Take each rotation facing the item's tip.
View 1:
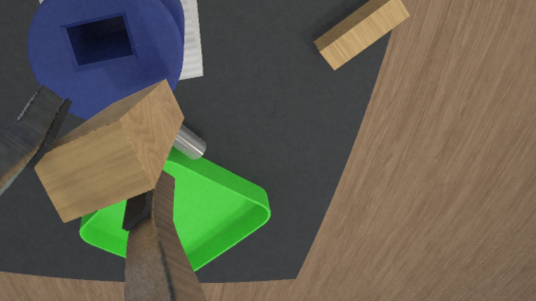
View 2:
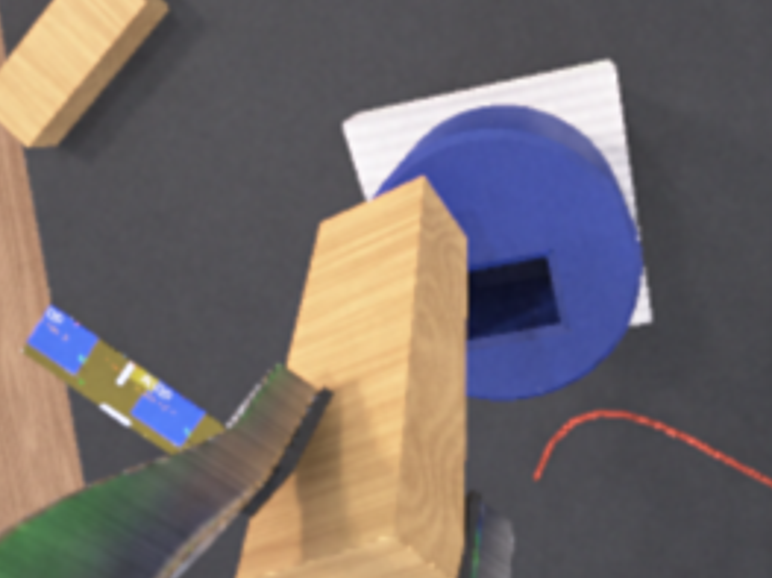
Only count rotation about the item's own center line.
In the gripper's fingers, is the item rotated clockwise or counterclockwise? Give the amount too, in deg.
25° counterclockwise

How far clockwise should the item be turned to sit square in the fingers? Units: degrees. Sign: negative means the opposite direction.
25

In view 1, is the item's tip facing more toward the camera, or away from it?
Away
